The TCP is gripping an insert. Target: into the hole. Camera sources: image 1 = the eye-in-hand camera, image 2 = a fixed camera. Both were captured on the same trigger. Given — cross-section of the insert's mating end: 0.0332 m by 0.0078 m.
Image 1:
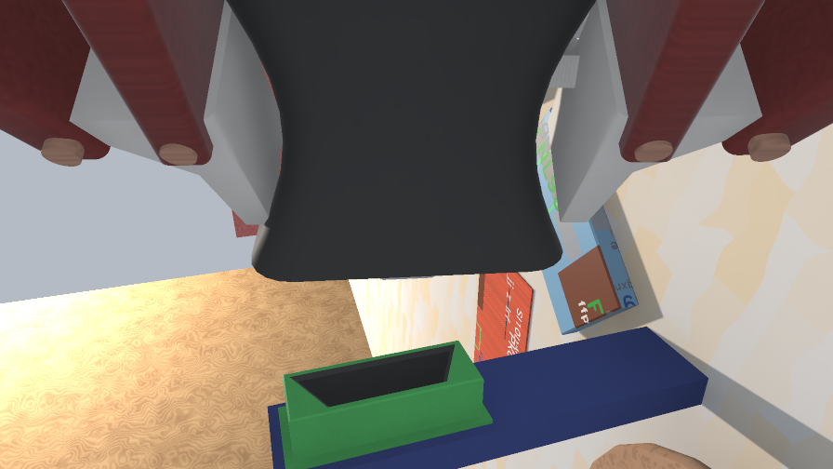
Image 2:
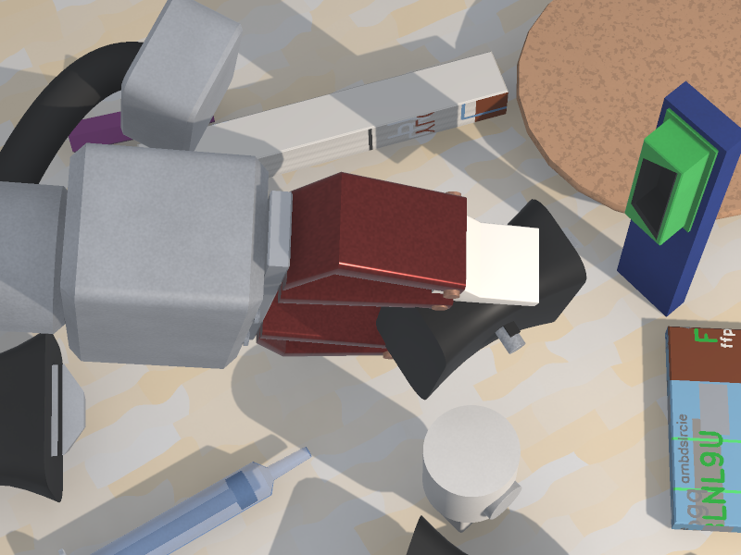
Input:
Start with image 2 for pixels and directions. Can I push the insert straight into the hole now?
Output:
Not yet. Tilt the insert's tail end 7.7 degrees toward the bottom of the picture, pivoting on its leading end. Roll it 11.5 degrees counterclockwise, as seen from its tail end. Move the insert 0.33 cm toward the bottom of the picture and 0.62 cm to the near side. Then slide it straight in.
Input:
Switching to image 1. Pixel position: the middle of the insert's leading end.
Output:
(406, 274)
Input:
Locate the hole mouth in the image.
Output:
(382, 376)
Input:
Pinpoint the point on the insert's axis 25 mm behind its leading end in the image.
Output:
(408, 164)
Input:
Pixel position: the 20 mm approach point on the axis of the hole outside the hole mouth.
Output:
(379, 303)
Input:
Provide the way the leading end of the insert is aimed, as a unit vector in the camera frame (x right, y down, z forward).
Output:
[-0.02, 0.84, 0.54]
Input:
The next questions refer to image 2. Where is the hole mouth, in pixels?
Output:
(651, 194)
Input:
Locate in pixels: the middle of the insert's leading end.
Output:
(570, 246)
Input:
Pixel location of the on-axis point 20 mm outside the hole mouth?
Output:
(605, 232)
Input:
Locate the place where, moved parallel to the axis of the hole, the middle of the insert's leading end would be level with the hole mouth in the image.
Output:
(637, 192)
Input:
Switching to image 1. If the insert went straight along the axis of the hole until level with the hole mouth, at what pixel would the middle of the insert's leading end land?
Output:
(408, 385)
